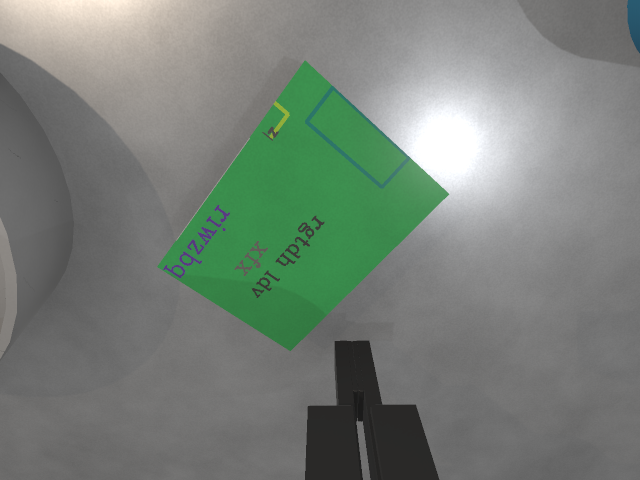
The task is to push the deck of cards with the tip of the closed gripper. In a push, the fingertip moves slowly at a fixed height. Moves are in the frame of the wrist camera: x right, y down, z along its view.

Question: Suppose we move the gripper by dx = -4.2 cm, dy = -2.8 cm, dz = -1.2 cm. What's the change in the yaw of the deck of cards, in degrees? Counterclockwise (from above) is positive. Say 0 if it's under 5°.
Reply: -29

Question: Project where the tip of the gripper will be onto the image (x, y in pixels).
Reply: (256, 299)

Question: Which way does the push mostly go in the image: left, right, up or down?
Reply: left

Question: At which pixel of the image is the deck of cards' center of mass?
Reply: (297, 223)

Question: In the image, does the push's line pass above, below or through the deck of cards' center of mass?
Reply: Below it
